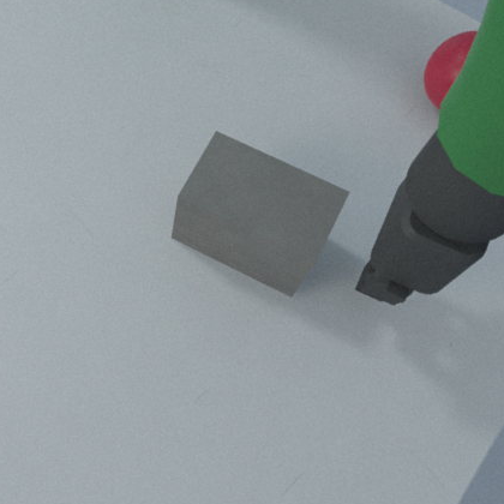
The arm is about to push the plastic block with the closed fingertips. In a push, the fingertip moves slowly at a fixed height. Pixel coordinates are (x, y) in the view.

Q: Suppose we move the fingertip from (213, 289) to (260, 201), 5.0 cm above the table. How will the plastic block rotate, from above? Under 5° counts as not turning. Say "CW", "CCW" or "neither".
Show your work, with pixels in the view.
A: In the view, it goes mostly up.
The center of mass is at (254, 216). Projected to the push's height, it's at (258, 207).
The push's line passes through the center of mass.
Pushing up, through the center of mass, slides it with almost no turn.
Answer: neither
